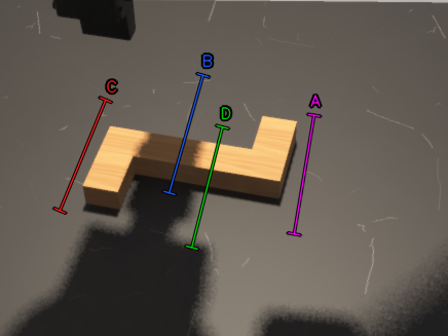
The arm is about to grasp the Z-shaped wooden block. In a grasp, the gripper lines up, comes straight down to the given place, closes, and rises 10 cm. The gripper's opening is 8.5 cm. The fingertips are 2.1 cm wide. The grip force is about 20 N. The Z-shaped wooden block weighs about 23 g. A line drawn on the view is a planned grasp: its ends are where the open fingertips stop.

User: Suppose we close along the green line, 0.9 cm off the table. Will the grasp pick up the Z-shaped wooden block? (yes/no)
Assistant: yes
